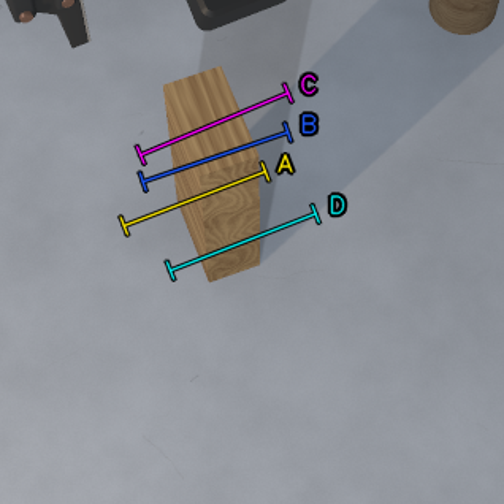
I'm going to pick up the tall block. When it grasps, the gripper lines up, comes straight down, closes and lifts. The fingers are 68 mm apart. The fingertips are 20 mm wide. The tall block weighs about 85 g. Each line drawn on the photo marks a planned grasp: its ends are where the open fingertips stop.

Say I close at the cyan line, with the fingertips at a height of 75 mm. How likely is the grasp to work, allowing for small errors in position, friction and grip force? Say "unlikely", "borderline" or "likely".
unlikely
